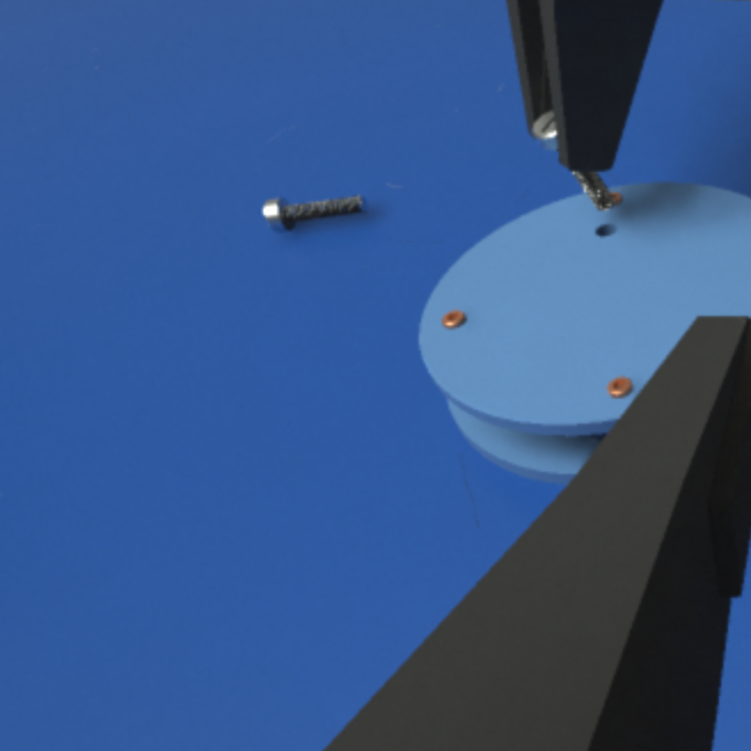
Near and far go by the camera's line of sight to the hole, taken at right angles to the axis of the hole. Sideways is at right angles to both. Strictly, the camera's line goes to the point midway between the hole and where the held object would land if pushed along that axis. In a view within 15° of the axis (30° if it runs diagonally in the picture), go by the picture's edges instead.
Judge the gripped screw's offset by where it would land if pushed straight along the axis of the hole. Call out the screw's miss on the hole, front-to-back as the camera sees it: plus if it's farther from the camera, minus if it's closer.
+3.8 mm
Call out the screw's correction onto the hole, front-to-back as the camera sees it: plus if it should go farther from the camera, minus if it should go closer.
-3.8 mm
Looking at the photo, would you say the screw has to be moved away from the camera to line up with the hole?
No
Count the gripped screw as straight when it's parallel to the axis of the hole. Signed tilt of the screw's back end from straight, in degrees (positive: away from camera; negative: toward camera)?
-5.6°
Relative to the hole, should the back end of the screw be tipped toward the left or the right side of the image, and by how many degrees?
Toward the right side, 14.3 degrees
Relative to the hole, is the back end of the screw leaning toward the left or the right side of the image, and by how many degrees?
Toward the left side, 14.3 degrees
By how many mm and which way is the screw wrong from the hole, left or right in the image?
1.8 mm right
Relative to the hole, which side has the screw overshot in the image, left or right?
Right
